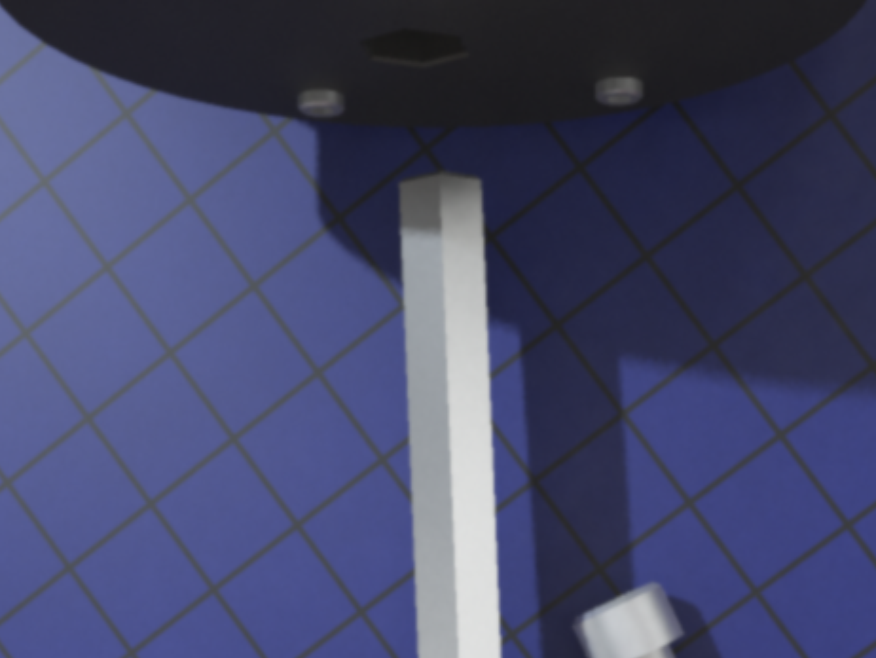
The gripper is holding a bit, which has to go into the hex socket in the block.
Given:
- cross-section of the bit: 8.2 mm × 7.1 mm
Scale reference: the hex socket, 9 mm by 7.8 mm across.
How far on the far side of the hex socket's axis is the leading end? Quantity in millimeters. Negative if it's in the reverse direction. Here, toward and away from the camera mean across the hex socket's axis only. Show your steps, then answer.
Leading end at (440,182), hex socket at (414,48)
Gap along the axis ≈ 8.5 mm
Pushed straight in, it lands at (439,84)
Its miss has a component of 35.9 px further from the camera
Scale that way ≈ 3.77 px/mm
Offset = 35.9 / 3.77 = 9.5 mm
Answer: 9.5
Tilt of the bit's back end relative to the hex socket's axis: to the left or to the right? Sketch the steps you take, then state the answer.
Leading end at (440,182)
30 mm back along its center line: (454,521)
If it were straight, that would be at (442,522)
The difference has a component of 11.2 px to the right
At about 11.23 px/mm, that's 11.2 / 11.23 = 1.0 mm
Its back end leans asin(1.0 / 30) = 2° that way, so its leading end points to the left
Answer: right
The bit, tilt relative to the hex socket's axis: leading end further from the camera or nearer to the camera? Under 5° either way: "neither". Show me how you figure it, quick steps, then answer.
If it were straight, the bit would be seen about 76° from end-on
It's seen about 74° from end-on
Its back end leans 76 - 74 = 2° nearer to the camera, so its leading end points further from the camera
Answer: neither
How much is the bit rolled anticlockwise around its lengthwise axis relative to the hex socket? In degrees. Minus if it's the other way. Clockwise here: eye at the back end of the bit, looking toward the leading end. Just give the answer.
-7
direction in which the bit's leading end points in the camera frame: [-0.04, -1.00, -0.01]
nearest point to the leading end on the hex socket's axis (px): (415,154)
